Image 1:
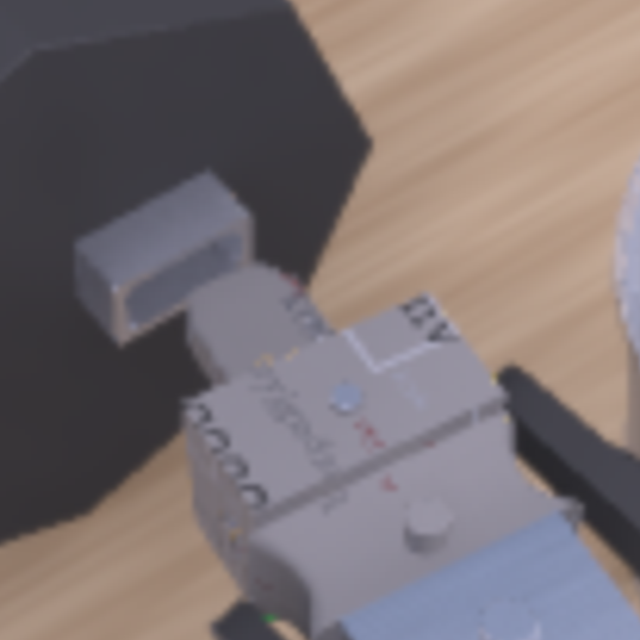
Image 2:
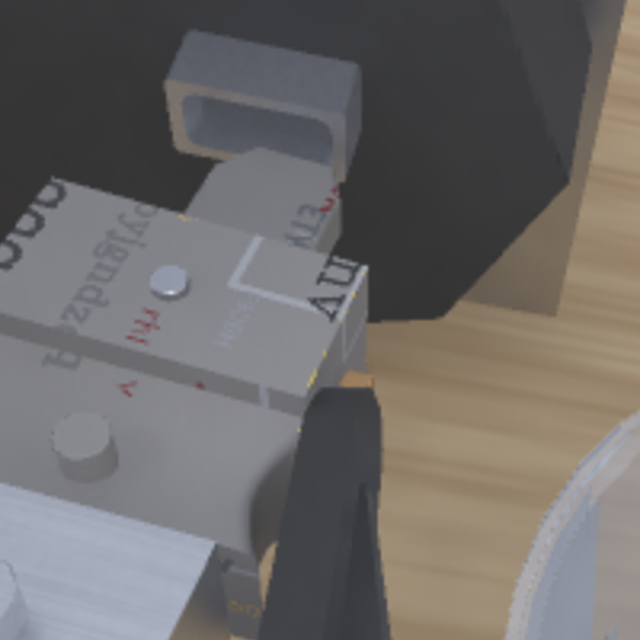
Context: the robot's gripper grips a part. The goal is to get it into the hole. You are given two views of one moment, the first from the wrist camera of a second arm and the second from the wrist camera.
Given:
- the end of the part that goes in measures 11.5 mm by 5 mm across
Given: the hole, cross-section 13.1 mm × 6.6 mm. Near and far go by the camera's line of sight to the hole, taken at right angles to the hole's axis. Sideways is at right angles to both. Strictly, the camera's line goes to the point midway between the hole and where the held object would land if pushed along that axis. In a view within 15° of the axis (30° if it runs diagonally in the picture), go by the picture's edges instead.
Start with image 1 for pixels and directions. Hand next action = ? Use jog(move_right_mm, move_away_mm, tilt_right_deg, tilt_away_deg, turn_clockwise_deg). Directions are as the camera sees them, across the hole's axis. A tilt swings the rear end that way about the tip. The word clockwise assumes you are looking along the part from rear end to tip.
jog(-2.4, -3.5, 5, 6, 1)

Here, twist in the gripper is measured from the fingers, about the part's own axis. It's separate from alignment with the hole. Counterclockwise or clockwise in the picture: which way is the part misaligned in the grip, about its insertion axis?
clockwise

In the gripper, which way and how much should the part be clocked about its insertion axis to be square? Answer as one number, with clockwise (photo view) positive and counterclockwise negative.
-11°
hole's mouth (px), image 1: (184, 280)
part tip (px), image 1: (224, 286)
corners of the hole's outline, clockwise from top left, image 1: (124, 291), (240, 226), (240, 269), (127, 333)
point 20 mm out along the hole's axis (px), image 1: (312, 425)
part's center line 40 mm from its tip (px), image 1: (442, 598)
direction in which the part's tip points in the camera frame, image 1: [-0.52, -0.72, 0.46]
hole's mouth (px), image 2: (258, 133)
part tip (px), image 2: (295, 170)
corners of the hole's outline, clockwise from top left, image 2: (179, 91), (331, 121), (332, 172), (187, 144)
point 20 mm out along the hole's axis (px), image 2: (192, 310)
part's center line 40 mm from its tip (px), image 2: (81, 540)
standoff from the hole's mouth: 1 mm
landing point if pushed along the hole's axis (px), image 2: (299, 158)
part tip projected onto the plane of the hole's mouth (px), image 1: (215, 277)
